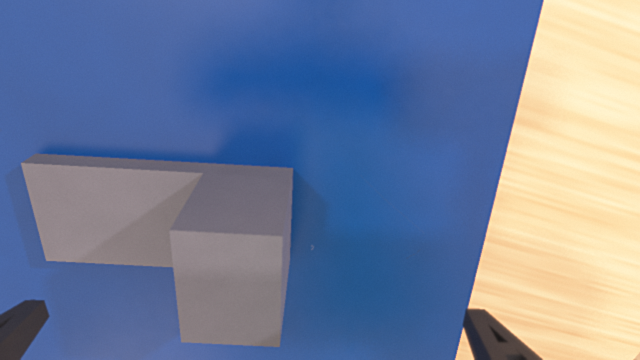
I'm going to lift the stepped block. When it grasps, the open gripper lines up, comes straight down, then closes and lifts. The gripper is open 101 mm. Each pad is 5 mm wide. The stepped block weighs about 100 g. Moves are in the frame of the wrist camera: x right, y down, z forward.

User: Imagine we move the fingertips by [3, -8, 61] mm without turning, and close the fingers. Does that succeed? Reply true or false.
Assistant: true
